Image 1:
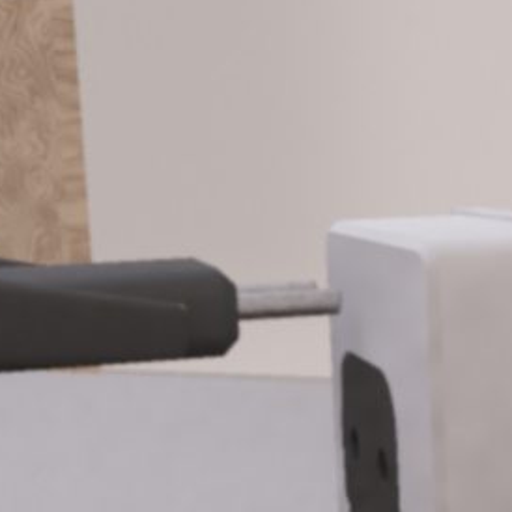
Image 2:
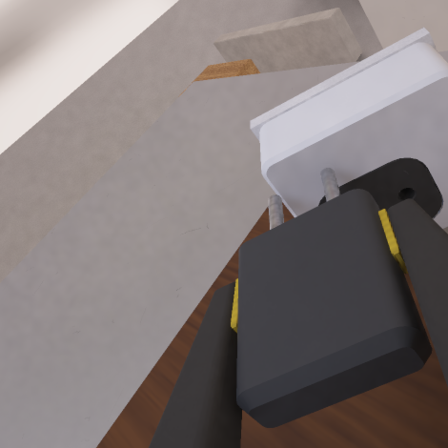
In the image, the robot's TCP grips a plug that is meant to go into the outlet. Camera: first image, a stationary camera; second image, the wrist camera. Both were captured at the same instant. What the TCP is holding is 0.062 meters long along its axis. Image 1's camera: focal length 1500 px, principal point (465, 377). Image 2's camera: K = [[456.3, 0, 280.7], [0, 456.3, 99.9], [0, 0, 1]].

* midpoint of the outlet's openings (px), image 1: (368, 456)
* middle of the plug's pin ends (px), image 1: (327, 296)
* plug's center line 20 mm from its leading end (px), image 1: (207, 304)
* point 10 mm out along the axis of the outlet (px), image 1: (306, 461)
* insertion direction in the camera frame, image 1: [0.96, -0.08, 0.29]
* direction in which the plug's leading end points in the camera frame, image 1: [0.96, -0.08, 0.29]
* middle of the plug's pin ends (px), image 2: (300, 185)
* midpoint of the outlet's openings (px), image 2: (381, 207)
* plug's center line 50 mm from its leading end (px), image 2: (325, 332)
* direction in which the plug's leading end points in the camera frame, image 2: [-0.07, -0.48, 0.88]
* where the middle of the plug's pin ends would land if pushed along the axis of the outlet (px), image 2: (300, 182)
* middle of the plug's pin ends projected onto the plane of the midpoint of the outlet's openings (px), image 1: (337, 296)
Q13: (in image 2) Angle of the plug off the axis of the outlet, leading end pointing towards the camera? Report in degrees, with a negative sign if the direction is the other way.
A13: 0
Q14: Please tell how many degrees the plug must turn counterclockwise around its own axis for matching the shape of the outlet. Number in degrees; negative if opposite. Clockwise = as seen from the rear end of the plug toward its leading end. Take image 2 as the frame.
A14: -1
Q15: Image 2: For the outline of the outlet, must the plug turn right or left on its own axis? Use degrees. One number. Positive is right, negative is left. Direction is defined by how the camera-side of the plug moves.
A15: 1
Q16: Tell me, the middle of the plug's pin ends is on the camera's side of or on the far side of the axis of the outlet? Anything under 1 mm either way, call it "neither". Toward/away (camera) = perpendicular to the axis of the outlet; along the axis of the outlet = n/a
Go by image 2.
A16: camera's side
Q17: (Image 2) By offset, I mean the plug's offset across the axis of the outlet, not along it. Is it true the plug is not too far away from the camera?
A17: Yes
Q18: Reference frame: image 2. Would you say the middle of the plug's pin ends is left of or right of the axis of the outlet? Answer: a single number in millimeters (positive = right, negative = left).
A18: -23
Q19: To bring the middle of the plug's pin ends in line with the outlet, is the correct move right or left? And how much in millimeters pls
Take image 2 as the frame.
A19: right, 23 mm
